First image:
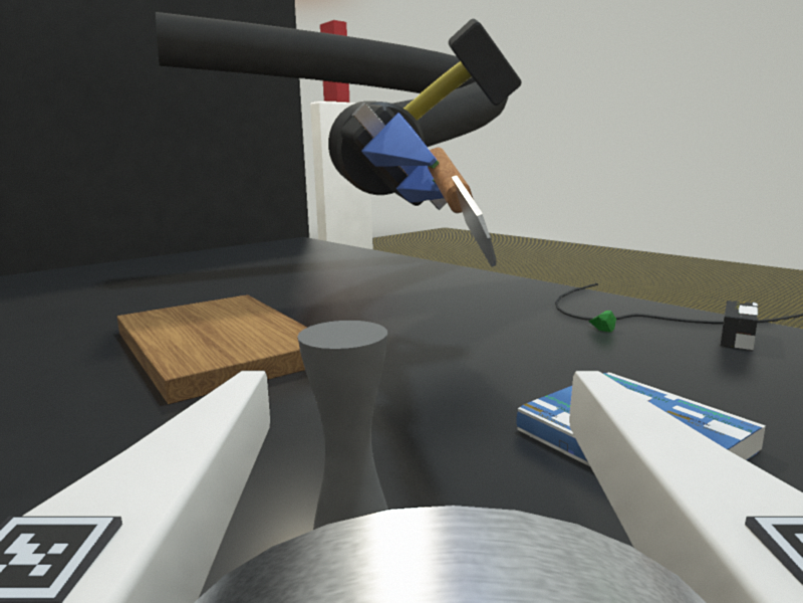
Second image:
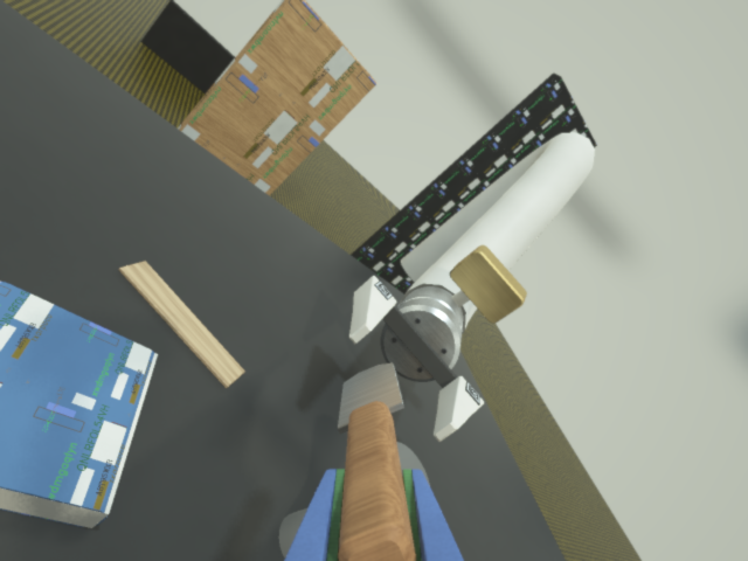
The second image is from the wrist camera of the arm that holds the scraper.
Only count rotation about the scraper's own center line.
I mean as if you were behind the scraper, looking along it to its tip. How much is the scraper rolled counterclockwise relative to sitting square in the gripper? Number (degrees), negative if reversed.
23
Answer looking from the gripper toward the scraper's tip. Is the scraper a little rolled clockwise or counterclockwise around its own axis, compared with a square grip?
Counterclockwise
